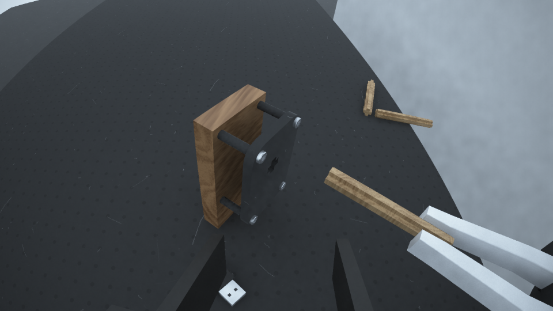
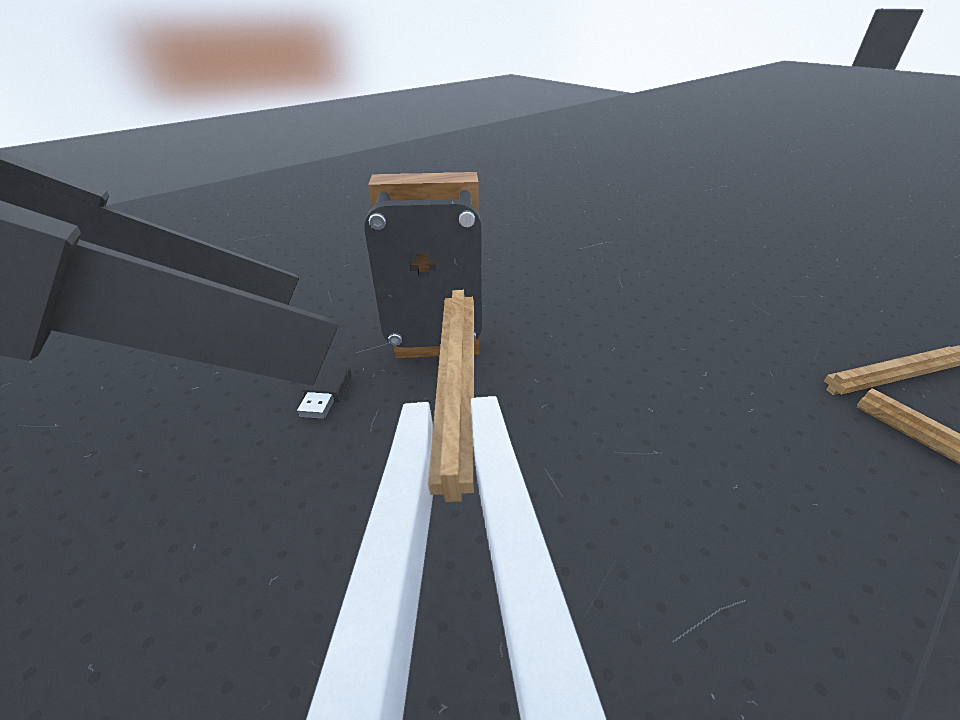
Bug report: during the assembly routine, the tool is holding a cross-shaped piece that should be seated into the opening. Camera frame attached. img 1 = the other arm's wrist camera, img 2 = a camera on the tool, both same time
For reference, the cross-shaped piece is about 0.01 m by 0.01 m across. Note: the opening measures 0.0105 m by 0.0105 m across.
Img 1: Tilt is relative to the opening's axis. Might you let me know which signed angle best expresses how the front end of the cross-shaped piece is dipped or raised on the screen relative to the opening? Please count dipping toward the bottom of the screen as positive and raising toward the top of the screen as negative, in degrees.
-2°
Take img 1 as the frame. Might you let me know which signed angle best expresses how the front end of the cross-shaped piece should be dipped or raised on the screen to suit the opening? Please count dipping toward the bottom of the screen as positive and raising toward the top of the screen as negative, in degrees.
+2°
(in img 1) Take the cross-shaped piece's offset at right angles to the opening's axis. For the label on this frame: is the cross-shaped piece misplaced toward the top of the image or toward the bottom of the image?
Top
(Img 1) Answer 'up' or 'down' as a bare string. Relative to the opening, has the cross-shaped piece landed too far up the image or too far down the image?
up
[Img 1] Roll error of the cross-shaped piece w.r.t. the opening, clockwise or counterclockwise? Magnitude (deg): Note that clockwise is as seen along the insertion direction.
Counterclockwise, 3°
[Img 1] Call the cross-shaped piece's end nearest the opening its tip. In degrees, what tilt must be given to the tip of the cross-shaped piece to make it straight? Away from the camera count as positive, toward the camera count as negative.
-2°
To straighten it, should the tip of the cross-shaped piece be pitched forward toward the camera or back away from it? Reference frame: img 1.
The tip should be pitched forward toward the camera.
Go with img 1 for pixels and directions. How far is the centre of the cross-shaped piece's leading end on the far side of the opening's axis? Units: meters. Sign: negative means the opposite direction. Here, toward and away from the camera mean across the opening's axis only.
0.0096
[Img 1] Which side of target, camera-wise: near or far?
Far.
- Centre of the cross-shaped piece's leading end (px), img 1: (328, 174)
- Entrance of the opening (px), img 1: (272, 165)
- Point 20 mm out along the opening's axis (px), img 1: (304, 183)
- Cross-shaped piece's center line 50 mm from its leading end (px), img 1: (407, 220)
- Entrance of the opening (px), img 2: (422, 265)
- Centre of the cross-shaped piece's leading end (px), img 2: (459, 302)
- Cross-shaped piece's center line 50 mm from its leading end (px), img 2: (455, 400)
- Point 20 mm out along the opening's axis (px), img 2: (420, 291)
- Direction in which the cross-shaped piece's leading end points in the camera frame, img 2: [-0.01, -0.63, 0.78]
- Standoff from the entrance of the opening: 0.0278 m
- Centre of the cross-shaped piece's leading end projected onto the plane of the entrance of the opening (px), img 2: (457, 265)
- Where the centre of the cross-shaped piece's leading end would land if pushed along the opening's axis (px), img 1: (286, 151)
